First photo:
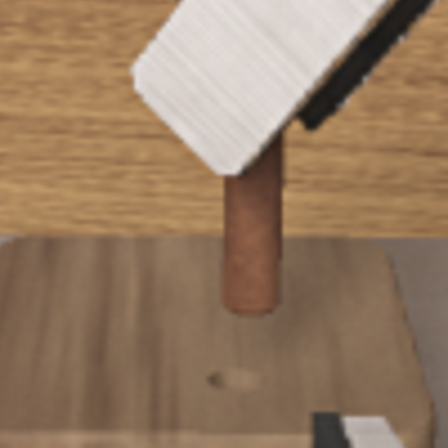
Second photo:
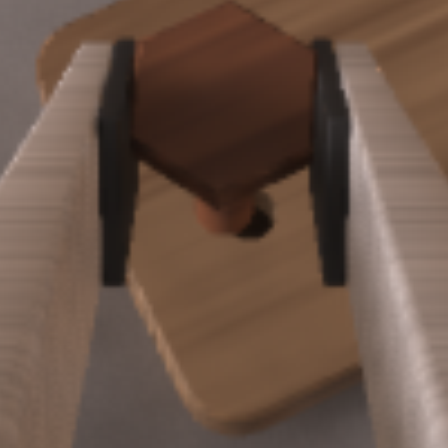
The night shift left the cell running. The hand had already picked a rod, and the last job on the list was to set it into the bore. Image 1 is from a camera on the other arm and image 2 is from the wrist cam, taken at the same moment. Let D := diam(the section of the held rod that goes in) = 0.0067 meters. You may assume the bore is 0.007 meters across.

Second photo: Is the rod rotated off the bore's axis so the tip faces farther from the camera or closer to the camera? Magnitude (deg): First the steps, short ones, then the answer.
If it were straight, the rod would be seen about 17° from end-on
It's seen about 17° from end-on
Its tail end leans 17 - 17 = 0°
Answer: 0°

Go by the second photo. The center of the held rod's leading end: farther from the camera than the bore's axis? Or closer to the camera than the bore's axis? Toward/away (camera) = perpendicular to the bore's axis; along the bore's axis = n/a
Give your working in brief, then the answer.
The second photo: tip at [224, 210], bore at [248, 213]
The first photo: tip at [250, 308], bore at [237, 380]
Let g be the gap along the axis, d the offset away from the second photo's camera, and s the offset to the right in the second photo
s ≈ -3.0 mm
In the second photo it looks 0.2 mm out along the axis: 0.29 g + 0.96 d + 0.03 s = 0.2
In the first photo it looks 8.4 mm out along the axis: 0.93 g + 0.16 d + 0.34 s = 8.4
Solving: g = 10.6 mm, d = -2.9 mm
Answer: closer

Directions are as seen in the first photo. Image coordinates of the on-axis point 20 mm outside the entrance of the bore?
[240, 220]

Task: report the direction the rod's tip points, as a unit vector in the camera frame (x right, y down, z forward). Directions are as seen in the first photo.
[0.00, 0.90, 0.44]

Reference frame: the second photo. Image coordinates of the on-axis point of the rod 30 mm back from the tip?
[224, 120]

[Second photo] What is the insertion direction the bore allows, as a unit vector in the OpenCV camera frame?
[0.00, 0.34, 0.94]

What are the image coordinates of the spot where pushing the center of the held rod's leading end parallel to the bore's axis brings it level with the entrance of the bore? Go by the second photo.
[224, 235]

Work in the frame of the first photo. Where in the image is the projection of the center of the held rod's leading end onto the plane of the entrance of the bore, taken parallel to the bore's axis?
[248, 393]
